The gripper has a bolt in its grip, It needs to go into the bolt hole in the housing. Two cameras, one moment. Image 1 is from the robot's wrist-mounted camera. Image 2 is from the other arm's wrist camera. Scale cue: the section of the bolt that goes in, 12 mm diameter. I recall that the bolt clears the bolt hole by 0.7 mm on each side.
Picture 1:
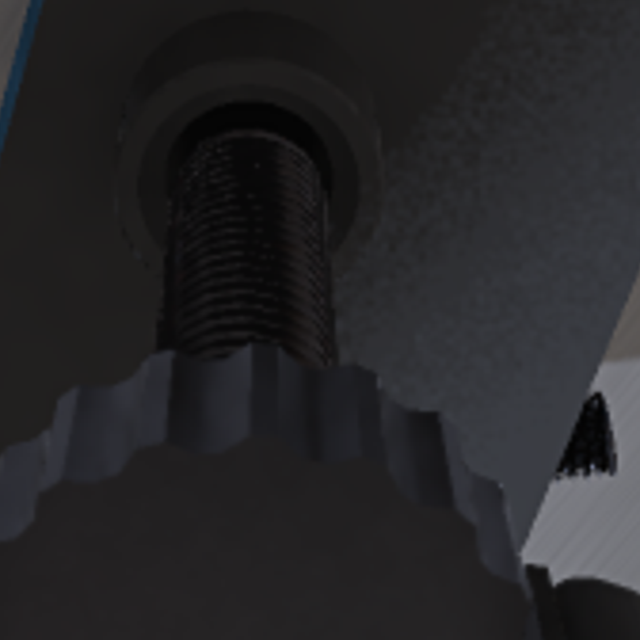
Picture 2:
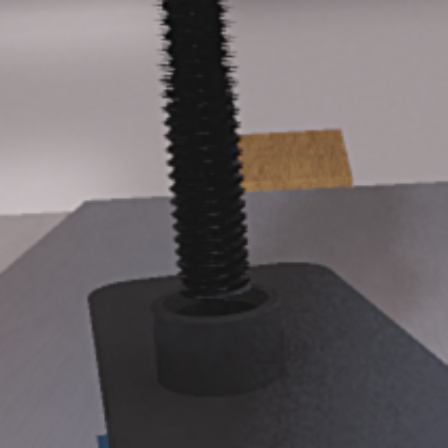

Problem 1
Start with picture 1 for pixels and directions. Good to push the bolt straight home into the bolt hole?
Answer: Yes. It's lined up and straight, so guide it straight in.
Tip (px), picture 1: [248, 197]
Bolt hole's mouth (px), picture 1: [248, 189]
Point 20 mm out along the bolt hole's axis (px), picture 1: [246, 302]
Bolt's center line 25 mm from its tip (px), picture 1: [245, 347]
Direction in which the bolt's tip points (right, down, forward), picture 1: [0.02, -0.36, 0.93]
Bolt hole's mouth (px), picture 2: [215, 300]
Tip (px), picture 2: [214, 290]
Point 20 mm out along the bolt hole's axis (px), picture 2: [205, 172]
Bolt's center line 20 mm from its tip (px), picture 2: [204, 161]
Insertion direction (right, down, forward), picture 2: [0.07, 0.90, 0.44]
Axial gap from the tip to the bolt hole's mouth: 1.6 mm
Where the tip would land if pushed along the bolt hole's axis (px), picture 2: [215, 300]
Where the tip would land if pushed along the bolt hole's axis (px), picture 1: [248, 189]
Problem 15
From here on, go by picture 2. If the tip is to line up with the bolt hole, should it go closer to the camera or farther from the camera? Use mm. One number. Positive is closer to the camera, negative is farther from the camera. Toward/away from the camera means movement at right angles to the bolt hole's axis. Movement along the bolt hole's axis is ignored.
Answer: 0.0
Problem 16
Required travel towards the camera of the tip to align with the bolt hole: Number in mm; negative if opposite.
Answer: 0.0
